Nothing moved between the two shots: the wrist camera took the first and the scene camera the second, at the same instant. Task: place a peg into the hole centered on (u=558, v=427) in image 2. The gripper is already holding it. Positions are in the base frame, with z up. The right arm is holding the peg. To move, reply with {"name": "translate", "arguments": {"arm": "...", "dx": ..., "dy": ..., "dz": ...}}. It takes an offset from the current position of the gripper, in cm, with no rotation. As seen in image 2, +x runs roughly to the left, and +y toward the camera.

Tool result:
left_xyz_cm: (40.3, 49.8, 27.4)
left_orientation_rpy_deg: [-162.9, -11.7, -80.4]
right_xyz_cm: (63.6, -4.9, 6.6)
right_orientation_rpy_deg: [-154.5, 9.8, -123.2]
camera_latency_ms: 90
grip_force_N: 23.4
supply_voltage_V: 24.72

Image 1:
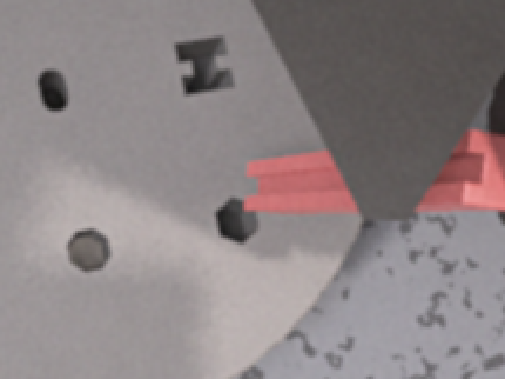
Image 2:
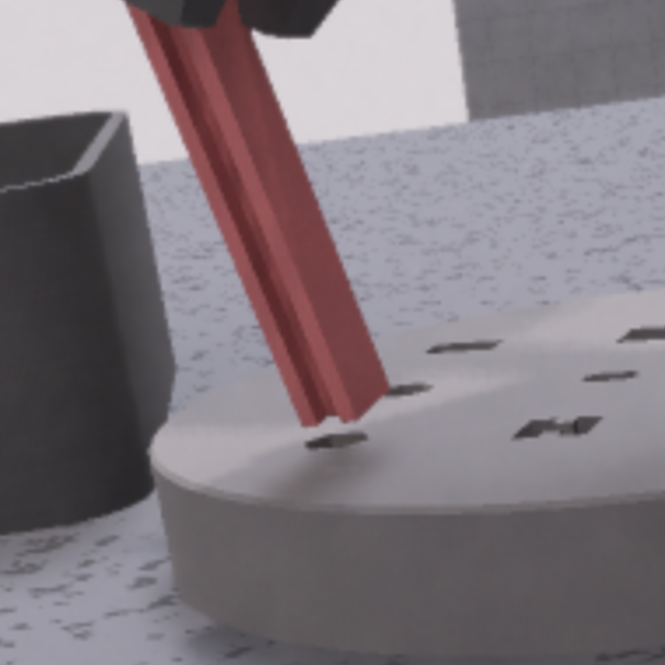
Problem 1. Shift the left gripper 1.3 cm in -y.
{"name": "translate", "arguments": {"arm": "left", "dx": 0.0, "dy": -1.3, "dz": 0.0}}
